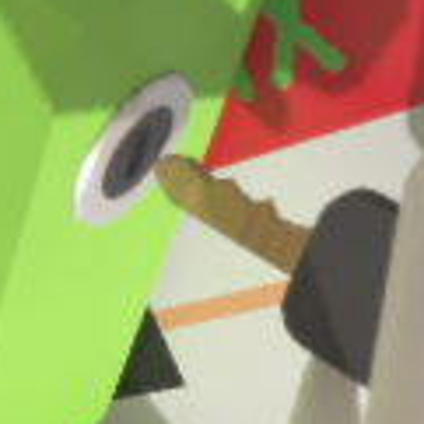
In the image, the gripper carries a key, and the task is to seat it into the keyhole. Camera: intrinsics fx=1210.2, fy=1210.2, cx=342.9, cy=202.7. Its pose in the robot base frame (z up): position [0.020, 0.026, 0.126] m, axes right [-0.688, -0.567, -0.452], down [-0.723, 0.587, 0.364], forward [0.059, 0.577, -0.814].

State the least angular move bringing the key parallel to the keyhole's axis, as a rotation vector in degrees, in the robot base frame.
[0, 0, -3]
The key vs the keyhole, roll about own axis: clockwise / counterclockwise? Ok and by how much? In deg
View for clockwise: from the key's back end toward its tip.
Unclear from this view: probably between 27 deg clockwise and 2 deg counterclockwise. A closer look or another angle would help.
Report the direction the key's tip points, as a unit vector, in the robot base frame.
[0.95, 0.33, 0.00]
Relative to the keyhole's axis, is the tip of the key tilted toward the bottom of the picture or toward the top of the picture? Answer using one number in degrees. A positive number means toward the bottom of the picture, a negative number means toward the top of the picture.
3
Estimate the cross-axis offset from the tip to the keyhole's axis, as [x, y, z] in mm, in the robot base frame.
[0.3, -1.2, 2.5]
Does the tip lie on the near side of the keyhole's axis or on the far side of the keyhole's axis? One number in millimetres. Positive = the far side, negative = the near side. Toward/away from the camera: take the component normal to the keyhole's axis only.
3
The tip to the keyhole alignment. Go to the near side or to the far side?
Near side
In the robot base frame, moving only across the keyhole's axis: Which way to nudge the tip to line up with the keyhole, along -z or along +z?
+z
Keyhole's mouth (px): (138, 153)
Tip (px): (161, 163)
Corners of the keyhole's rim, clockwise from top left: (139, 132), (153, 124), (136, 173), (122, 181)
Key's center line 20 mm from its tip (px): (305, 250)
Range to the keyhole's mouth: 13.9 cm
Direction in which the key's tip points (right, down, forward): [-0.83, -0.49, 0.24]
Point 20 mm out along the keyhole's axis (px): (280, 249)
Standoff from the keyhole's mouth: 2 mm
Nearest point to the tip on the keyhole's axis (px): (152, 162)
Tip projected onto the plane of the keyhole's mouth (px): (148, 154)
